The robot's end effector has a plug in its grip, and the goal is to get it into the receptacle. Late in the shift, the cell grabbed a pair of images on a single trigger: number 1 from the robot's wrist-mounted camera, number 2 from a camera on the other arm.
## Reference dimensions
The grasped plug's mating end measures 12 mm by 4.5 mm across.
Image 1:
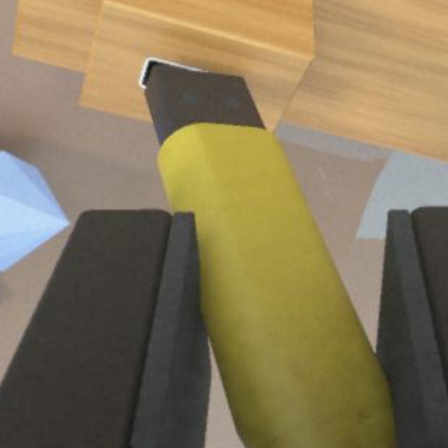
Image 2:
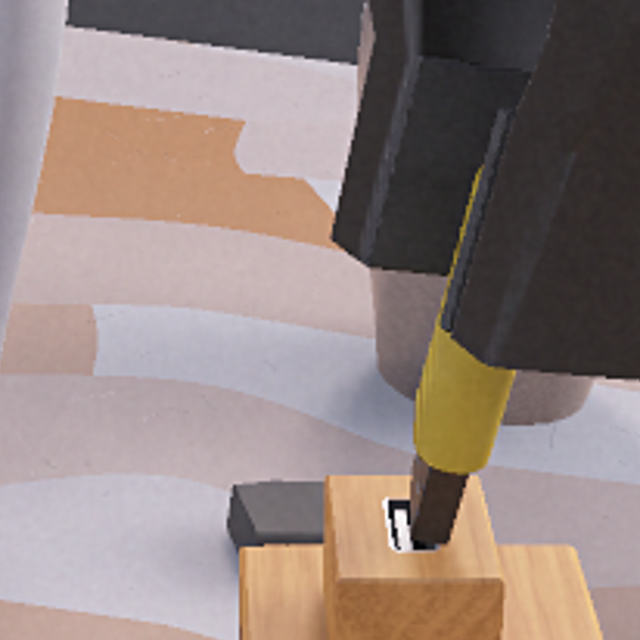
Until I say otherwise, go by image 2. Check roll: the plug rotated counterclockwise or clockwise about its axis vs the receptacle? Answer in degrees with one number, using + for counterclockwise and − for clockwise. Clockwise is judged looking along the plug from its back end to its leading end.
-4

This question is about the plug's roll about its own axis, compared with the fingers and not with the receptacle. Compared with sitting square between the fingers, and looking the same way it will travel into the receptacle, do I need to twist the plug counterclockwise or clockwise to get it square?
counterclockwise

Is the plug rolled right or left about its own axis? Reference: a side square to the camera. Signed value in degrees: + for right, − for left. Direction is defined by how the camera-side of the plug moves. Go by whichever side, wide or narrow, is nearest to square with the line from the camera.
10

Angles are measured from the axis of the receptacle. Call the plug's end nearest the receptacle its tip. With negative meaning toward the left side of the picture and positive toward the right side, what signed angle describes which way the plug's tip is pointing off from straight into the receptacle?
-10°

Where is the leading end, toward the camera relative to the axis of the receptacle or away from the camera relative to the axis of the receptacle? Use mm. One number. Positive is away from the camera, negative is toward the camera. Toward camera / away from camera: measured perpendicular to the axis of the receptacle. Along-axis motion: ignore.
0.4

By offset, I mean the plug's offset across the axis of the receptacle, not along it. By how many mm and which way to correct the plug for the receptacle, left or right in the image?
2.0 mm left

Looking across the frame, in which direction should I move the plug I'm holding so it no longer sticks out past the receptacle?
To the left.

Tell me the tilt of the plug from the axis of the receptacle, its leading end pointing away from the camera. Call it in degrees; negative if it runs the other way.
15
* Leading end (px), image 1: [194, 84]
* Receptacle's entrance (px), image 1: [192, 84]
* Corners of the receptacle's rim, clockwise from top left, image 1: [149, 58], [244, 83], [233, 108], [140, 85]
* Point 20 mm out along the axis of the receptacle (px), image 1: [179, 211]
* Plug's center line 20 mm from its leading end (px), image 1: [238, 203]
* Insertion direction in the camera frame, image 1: [-0.01, -0.77, 0.64]
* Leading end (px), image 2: [429, 508]
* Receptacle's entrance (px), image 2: [410, 524]
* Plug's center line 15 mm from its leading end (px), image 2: [456, 413]
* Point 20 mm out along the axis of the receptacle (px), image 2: [416, 368]
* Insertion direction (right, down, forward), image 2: [0.02, 0.92, 0.39]
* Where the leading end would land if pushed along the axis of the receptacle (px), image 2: [428, 523]
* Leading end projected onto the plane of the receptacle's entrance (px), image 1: [195, 72]

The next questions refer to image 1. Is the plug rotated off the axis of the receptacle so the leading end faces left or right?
Left

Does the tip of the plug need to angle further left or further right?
Further right
